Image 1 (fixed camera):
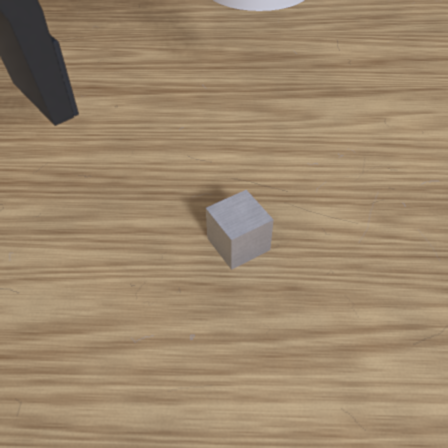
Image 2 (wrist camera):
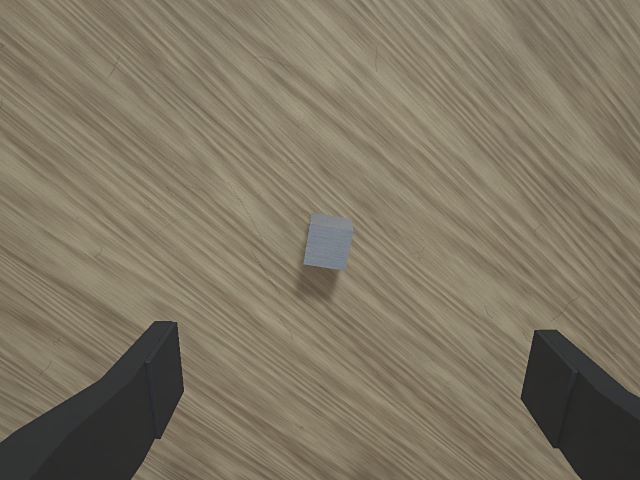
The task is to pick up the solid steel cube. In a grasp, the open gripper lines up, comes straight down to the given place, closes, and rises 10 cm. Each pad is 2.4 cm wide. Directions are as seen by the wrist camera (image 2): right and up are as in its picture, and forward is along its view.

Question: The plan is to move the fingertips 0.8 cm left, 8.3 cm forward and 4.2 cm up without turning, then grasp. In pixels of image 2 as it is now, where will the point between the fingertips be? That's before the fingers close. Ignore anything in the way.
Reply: (322, 226)

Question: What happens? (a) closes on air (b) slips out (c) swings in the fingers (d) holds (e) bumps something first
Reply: d

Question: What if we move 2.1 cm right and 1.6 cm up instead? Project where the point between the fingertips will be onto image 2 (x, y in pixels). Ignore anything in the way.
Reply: (424, 306)

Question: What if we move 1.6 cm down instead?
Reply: (353, 416)
